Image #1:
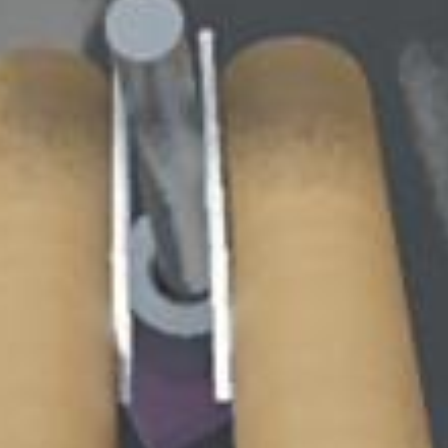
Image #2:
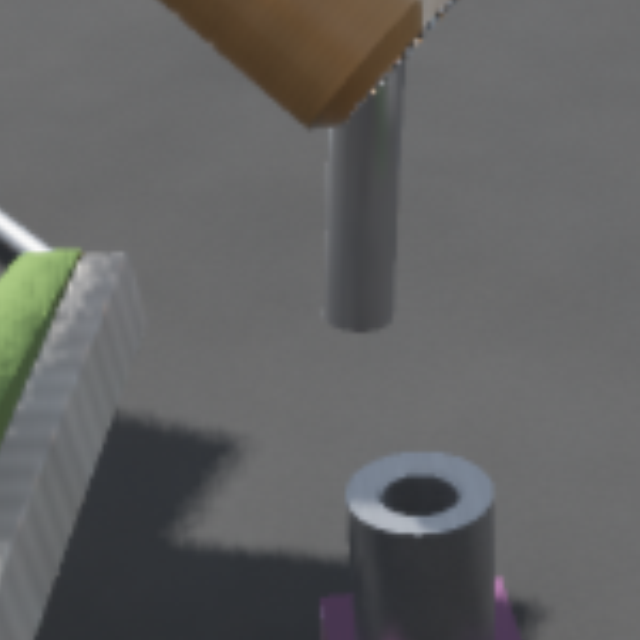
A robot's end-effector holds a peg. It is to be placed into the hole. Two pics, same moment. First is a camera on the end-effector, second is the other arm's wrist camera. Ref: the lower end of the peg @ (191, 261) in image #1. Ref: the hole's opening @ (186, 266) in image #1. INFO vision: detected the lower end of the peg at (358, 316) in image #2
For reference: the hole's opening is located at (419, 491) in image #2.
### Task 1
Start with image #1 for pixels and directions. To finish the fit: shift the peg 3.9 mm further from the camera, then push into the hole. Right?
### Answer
No. Swing the peg's top 4 deg to the right and 2 deg nearer to the camera, pivoting on its tip. Then make that move, and push it straight in.
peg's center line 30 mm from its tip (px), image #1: (157, 90)
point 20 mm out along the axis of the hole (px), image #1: (184, 177)
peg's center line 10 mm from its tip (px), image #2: (363, 177)
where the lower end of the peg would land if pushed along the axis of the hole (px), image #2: (365, 485)
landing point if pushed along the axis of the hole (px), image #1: (191, 318)
